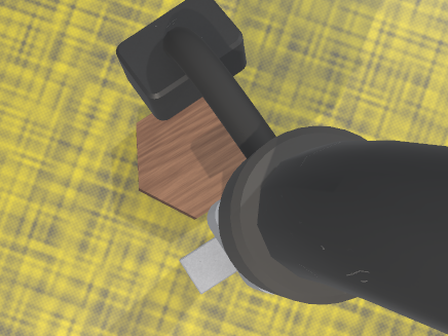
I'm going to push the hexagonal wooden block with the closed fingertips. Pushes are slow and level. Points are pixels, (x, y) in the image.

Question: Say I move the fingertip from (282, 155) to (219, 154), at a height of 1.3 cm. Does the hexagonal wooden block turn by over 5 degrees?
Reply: No
